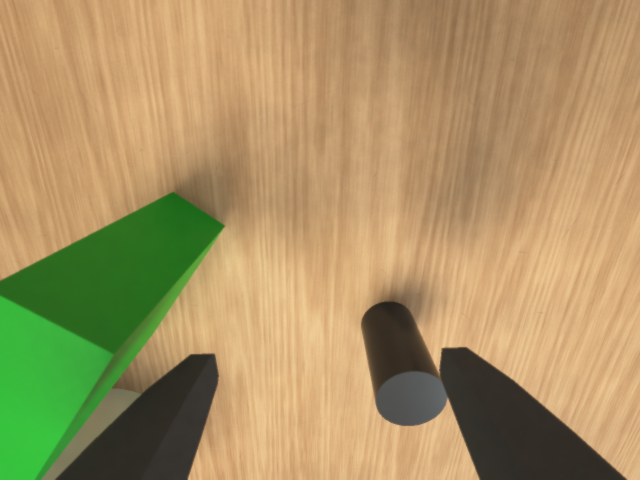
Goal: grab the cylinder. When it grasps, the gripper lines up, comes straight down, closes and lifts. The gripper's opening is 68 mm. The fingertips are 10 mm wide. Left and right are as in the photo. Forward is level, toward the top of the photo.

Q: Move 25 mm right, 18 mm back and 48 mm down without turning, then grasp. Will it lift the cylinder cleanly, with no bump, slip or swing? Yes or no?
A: Yes

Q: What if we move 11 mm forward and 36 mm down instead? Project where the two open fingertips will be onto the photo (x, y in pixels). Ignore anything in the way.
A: [240, 279] and [412, 274]

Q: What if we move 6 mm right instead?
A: [237, 364] and [460, 359]

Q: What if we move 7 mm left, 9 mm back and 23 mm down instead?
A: [219, 341] and [399, 336]

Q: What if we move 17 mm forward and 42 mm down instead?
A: [242, 256] and [410, 251]

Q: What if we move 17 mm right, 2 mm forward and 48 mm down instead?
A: [287, 283] and [442, 278]

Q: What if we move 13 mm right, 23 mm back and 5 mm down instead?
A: [266, 407] and [464, 403]

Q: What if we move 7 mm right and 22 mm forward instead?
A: [231, 303] and [474, 296]
